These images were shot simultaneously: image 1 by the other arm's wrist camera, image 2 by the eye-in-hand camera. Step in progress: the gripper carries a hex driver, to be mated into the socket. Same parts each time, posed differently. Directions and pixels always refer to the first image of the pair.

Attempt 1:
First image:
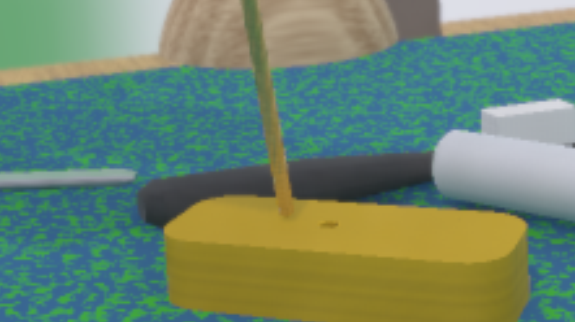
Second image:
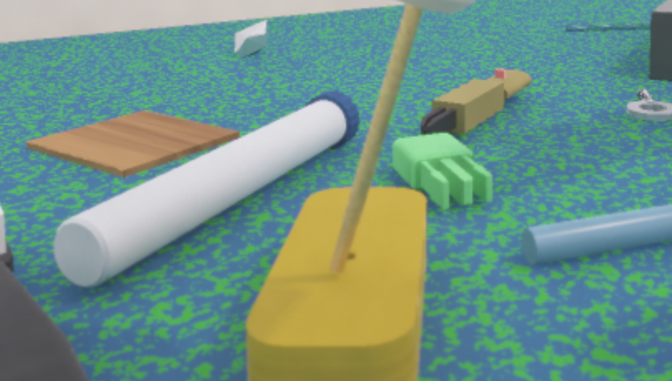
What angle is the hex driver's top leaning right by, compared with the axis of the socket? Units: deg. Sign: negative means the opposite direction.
-5

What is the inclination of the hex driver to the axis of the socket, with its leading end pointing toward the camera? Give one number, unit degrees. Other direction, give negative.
-16

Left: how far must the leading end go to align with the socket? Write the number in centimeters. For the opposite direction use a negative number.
-0.8

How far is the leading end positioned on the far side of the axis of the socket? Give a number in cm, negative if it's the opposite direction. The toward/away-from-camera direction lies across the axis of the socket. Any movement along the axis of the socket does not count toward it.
0.4

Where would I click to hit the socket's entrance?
[328, 224]

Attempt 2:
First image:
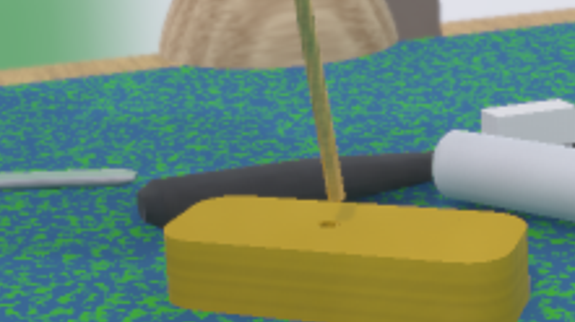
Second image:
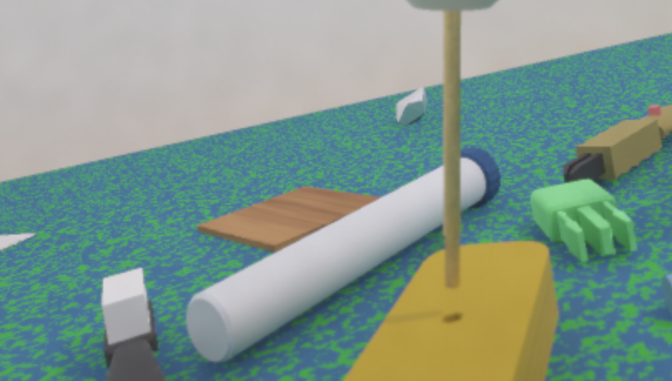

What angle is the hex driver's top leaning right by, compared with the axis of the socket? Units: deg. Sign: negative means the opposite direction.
-6

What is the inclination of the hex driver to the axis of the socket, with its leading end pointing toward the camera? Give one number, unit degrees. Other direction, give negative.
-9

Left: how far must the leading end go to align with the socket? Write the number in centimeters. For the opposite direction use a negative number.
0.2

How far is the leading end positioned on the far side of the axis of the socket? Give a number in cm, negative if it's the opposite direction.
-0.1

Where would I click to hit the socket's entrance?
[328, 224]

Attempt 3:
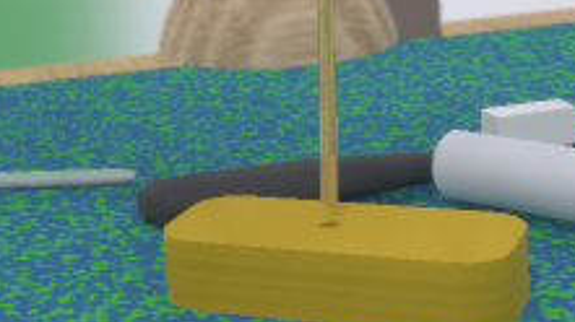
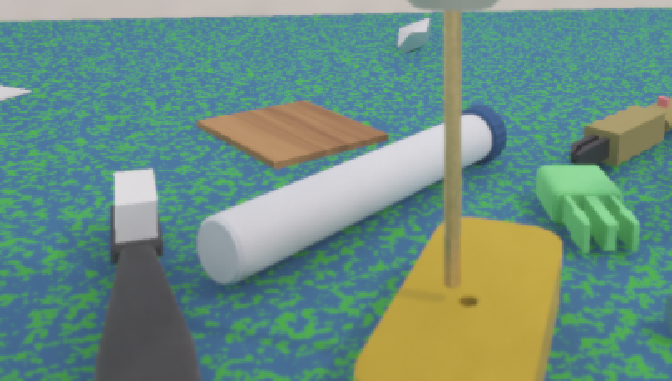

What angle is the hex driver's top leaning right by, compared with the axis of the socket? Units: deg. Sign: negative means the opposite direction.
2

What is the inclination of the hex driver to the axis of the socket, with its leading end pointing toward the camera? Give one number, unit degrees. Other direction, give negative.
3

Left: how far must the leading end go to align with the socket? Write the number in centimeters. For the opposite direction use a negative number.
0.0

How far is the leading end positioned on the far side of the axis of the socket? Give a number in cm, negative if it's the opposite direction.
0.3

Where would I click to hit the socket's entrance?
[328, 224]

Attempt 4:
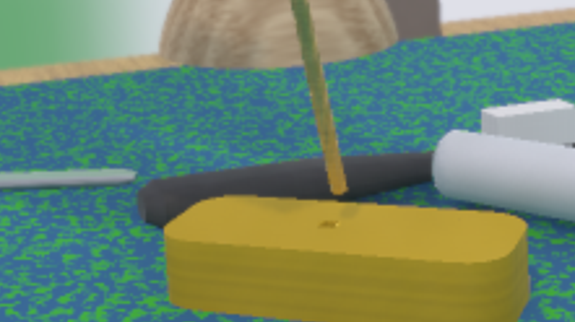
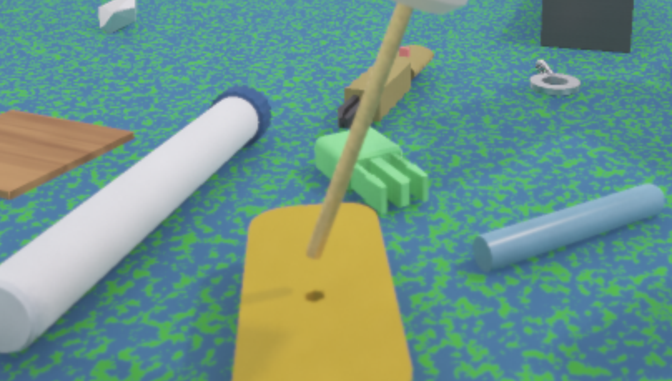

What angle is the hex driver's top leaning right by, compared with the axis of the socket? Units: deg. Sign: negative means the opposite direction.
-7

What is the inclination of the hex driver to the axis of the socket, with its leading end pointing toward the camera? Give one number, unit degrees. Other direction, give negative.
-18

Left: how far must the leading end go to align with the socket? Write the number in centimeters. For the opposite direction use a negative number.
0.2

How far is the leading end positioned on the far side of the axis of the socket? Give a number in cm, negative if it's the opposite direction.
-0.1

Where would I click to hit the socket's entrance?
[328, 224]

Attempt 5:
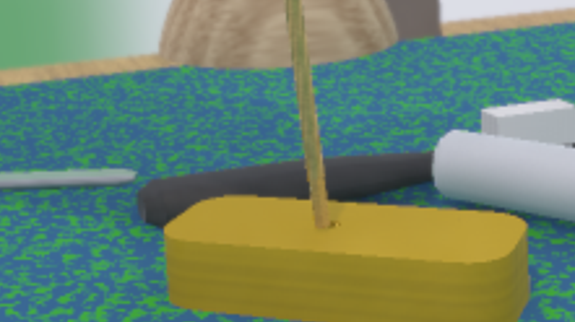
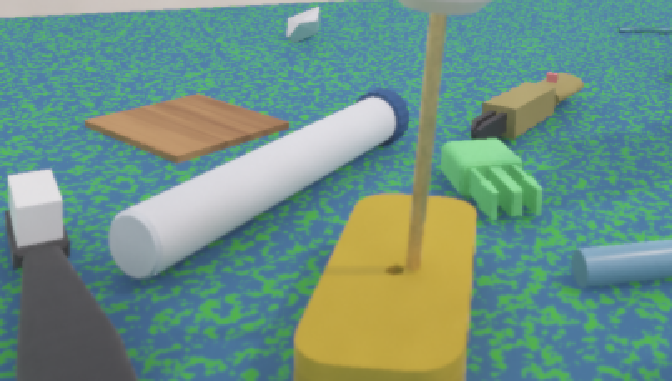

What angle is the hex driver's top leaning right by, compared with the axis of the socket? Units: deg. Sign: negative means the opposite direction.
-4

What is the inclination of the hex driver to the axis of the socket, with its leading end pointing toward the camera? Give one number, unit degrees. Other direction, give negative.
-2

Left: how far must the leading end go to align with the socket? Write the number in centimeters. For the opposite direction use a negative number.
-0.1

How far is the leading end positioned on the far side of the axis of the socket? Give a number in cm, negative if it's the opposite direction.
-0.3

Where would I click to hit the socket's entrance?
[328, 224]
